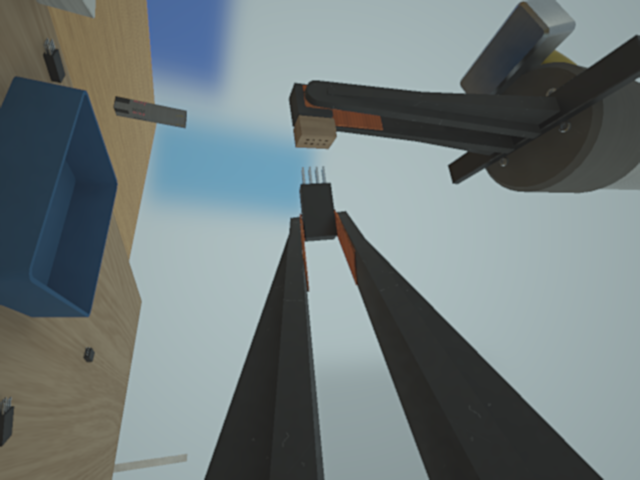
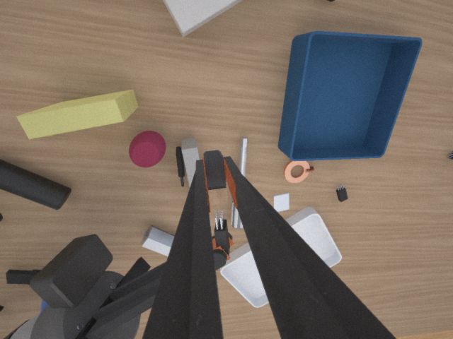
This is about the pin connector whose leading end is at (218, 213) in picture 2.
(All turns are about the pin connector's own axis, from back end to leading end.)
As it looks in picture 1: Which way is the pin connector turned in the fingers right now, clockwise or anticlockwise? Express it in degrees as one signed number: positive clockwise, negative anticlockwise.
8
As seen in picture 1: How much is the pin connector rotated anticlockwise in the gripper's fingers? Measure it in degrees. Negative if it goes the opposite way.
-8
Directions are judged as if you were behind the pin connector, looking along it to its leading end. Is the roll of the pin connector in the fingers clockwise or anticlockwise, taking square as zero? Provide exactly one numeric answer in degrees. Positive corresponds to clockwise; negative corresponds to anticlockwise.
8
